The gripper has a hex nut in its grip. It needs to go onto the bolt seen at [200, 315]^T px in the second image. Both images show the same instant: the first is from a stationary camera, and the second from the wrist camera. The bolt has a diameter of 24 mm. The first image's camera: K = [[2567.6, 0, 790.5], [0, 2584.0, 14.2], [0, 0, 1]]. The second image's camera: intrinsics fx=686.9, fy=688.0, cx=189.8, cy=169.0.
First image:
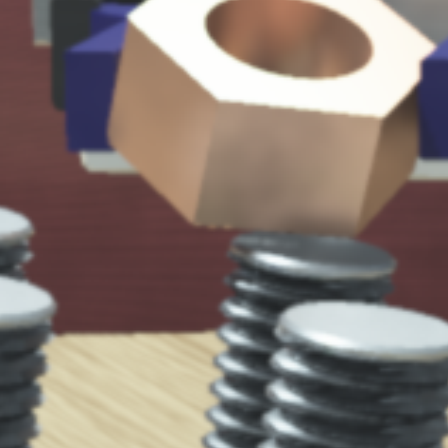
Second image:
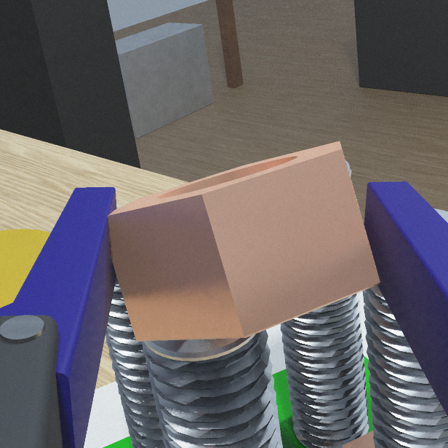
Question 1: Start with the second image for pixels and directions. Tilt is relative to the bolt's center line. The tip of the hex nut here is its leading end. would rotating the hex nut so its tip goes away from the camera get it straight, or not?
yes

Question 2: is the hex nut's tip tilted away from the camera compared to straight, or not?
no

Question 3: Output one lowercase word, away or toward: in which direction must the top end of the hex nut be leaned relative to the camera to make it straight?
toward

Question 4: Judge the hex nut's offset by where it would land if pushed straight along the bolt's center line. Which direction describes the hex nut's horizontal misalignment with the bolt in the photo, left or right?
Right

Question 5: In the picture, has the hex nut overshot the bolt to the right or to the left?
It has overshot to the right.

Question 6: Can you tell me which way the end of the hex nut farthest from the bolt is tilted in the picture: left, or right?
Left

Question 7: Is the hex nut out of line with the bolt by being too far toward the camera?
Yes

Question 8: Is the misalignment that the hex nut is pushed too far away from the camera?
No

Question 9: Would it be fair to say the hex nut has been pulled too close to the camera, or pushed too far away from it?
pulled
